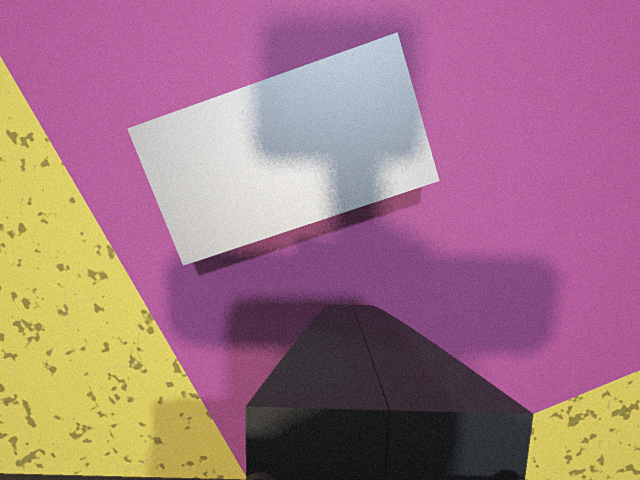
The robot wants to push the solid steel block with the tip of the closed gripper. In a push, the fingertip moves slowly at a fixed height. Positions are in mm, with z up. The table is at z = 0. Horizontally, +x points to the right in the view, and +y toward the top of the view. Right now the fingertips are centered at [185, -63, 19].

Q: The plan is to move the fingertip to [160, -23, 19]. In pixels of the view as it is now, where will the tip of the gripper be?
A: [267, 198]

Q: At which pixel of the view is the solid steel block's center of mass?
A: [287, 153]

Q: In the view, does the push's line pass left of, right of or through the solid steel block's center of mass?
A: Left of it

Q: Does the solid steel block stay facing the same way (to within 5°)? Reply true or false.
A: false

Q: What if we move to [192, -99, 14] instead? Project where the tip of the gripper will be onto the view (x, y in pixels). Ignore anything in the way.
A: [365, 416]

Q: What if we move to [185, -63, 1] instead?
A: [347, 303]

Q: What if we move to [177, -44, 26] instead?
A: [322, 272]
